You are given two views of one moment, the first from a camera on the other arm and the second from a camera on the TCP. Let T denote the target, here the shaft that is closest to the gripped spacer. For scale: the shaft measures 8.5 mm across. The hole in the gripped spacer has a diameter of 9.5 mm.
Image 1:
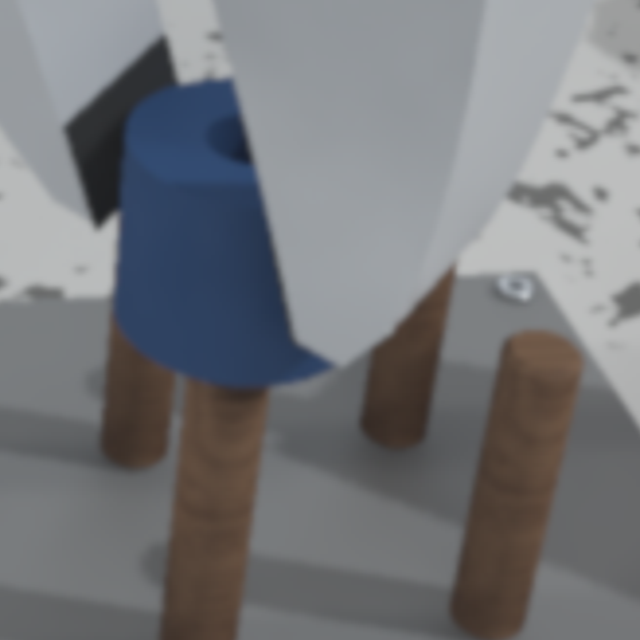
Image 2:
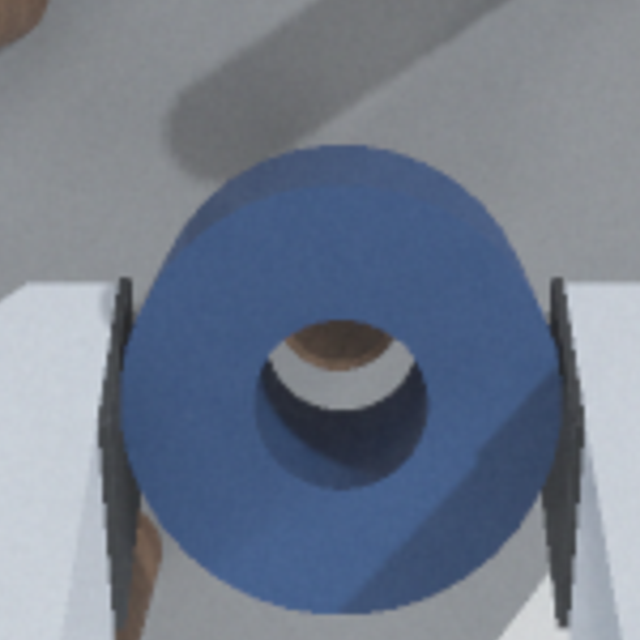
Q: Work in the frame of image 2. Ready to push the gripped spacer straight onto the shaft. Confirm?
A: Yes. It's lined up and straight, so slide it straight on.

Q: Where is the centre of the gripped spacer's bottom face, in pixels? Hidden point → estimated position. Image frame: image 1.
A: [236, 313]

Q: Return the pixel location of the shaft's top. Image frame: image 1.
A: [229, 369]

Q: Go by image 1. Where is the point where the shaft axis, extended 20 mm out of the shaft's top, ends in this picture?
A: [250, 196]

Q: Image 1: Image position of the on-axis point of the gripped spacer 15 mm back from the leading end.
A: [251, 180]

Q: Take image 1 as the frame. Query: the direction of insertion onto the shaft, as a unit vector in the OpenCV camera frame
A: [-0.06, 0.86, 0.50]

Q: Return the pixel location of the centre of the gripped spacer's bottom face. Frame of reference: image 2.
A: [342, 336]

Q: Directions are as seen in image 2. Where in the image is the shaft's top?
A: [338, 311]

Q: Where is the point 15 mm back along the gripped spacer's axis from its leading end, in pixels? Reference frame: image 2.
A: [341, 388]

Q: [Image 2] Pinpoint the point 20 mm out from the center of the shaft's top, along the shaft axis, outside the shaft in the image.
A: [338, 375]

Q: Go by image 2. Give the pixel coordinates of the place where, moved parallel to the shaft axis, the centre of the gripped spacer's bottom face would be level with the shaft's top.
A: [342, 315]

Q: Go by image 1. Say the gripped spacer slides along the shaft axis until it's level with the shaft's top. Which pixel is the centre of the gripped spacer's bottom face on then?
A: [229, 371]
